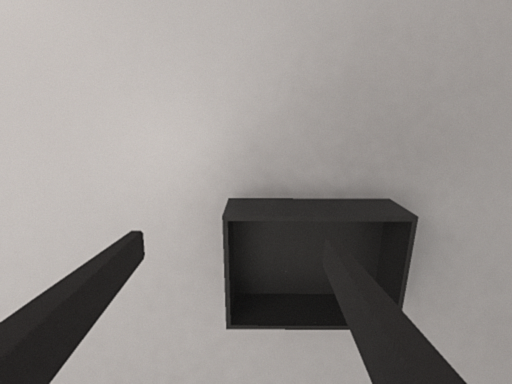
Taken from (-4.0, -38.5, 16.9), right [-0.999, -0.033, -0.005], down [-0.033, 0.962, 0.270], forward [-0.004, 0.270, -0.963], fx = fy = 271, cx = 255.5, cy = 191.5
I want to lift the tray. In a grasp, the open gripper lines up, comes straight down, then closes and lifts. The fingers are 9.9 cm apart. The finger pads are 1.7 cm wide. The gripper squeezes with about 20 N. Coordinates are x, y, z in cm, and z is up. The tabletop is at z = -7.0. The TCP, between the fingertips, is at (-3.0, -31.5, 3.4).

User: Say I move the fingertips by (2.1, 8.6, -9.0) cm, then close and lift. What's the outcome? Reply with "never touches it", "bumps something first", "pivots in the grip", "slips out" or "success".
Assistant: success

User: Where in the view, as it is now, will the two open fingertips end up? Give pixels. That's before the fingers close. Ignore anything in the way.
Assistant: (167, 282) and (270, 286)

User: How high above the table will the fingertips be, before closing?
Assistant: 1.4 cm

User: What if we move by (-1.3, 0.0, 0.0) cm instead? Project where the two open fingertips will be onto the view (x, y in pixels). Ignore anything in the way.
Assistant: (168, 244) and (347, 251)

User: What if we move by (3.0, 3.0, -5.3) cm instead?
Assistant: (135, 247) and (264, 252)

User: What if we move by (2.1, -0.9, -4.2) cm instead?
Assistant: (137, 203) and (281, 209)

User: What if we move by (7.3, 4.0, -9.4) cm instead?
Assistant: (109, 234) and (216, 238)
